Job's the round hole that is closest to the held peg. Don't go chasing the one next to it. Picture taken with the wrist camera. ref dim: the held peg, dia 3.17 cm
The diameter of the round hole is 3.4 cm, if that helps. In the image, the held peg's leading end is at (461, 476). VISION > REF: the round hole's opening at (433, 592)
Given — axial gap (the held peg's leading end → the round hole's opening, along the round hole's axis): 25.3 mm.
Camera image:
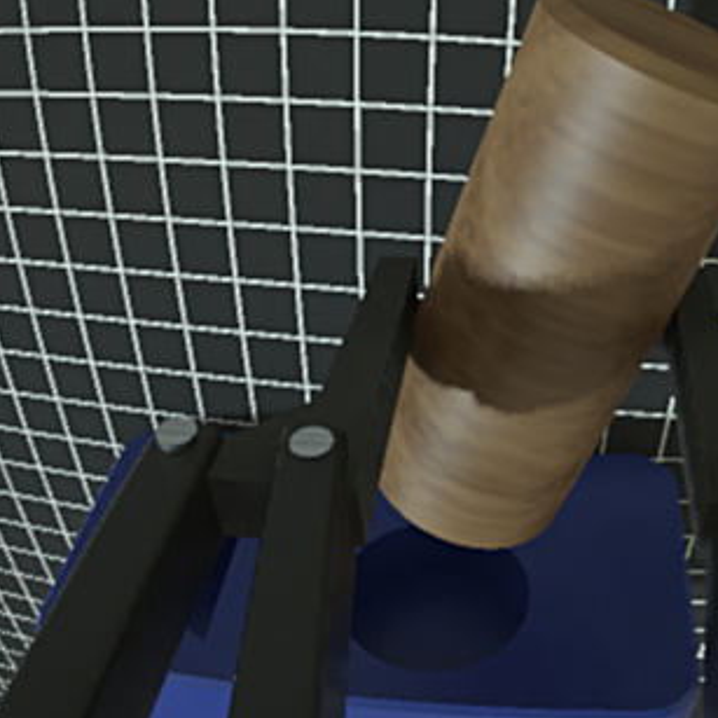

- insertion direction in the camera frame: [-0.01, 0.85, 0.53]
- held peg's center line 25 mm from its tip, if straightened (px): (457, 352)
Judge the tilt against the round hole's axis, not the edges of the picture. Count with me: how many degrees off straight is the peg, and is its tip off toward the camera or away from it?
2 degrees, away from the camera.
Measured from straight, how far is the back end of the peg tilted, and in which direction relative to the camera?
2°, toward the camera
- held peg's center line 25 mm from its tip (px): (516, 361)
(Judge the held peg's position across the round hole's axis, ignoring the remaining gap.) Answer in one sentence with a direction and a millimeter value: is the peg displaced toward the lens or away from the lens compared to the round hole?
It is displaced 3.6 mm away from the lens.
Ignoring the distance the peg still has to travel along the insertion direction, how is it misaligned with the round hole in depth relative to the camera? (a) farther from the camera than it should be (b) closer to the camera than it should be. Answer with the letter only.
a
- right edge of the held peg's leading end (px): (541, 490)
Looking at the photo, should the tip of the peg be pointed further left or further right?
It should be pointed further right.
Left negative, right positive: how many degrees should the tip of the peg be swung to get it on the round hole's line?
20°
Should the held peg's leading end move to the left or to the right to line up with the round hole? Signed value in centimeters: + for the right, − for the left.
-0.59
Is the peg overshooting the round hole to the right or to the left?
right
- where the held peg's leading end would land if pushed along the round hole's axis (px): (465, 574)
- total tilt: 20°
